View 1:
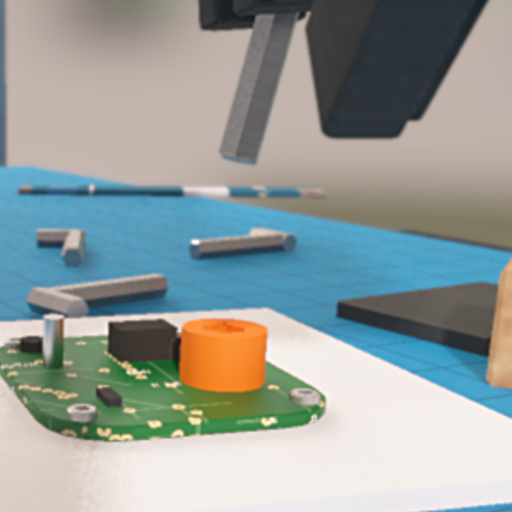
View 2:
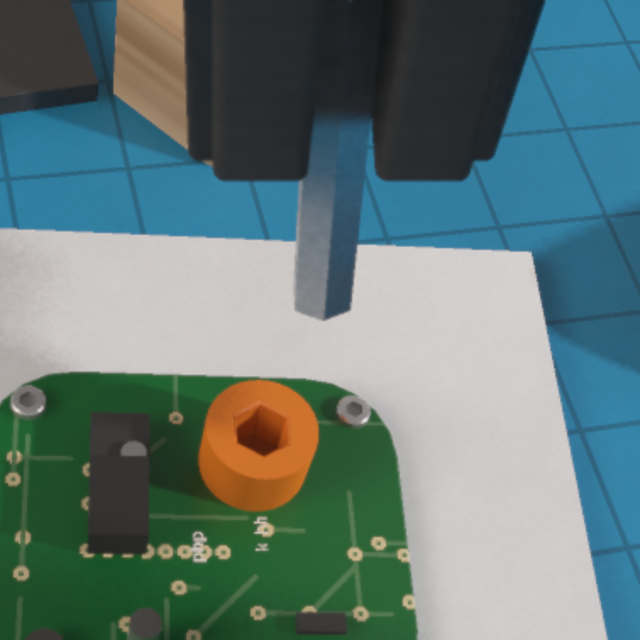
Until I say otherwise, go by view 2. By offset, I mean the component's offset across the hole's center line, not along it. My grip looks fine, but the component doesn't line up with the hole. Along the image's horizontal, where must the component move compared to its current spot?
To the left of it.
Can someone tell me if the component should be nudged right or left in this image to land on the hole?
It should be nudged left.
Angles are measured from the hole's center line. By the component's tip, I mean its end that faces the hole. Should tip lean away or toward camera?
away
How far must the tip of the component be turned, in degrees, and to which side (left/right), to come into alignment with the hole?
10 degrees, left
